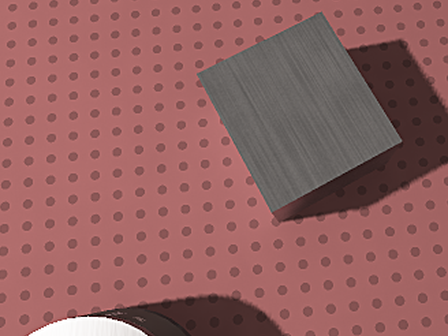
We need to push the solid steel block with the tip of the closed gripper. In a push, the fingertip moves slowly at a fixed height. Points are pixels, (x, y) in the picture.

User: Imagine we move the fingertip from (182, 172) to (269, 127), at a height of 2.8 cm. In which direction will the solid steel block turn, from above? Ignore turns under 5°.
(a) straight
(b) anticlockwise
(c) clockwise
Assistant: a
